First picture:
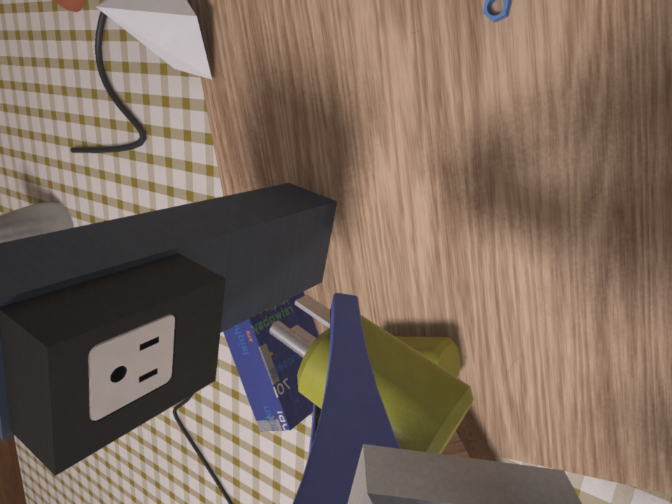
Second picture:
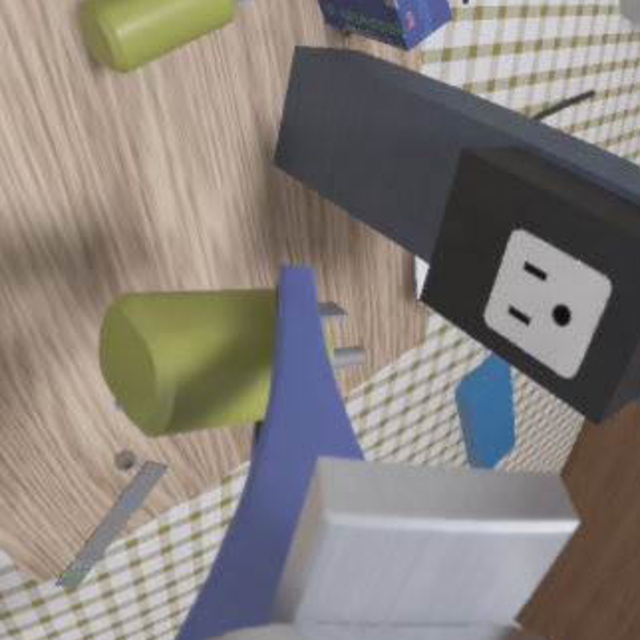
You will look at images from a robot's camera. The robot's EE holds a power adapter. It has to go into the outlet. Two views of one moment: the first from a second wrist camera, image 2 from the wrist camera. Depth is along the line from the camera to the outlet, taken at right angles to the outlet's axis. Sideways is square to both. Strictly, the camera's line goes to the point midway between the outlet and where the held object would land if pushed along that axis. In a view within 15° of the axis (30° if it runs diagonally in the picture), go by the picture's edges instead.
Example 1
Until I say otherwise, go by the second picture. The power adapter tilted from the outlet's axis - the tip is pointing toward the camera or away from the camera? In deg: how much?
Away, 5°
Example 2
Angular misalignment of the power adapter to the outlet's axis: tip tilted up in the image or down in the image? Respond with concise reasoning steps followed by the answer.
Tip at [345, 342]
50 mm back along its center line: [170, 360]
If it were straight, that would be at [167, 390]
The difference has a component of 27.0 px up in the image
At about 4.8 px/mm, that's 27.0 / 4.8 = 5.6 mm
Its back end leans asin(5.6 / 50) = 6° that way, so its tip points down in the image
Answer: Down
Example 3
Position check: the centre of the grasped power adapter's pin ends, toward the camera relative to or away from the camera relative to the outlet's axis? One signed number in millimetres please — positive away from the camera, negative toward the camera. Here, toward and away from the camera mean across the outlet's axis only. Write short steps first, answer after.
The second picture: tip at [345, 342], outlet at [542, 303]
The first picture: tip at [285, 319], outlet at [135, 366]
Let g be the gap along the axis, d the offset away from the second picture's camera, and s the offset downward in the second picture
s ≈ -6.5 mm
In the second picture it looks 48.9 mm out along the axis: 0.56 g + 0.83 d + 0.03 s = 48.9
In the first picture it looks 26.8 mm out along the axis: 0.77 g - 0.08 d - 0.63 s = 26.8
Solving: g = 33.3 mm, d = 36.7 mm
Answer: 36.7
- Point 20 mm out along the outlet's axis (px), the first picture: [177, 397]
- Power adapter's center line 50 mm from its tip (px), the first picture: [417, 413]
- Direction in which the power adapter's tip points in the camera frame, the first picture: [-0.79, -0.48, 0.39]
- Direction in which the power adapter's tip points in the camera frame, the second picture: [0.77, 0.04, 0.63]
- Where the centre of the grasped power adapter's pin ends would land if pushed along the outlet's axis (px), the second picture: [432, 315]
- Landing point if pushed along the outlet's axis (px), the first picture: [212, 279]
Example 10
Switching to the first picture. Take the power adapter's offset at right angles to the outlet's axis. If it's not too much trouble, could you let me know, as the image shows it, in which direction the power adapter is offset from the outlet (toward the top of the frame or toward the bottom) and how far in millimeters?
Toward the top of the frame, 36.8 mm
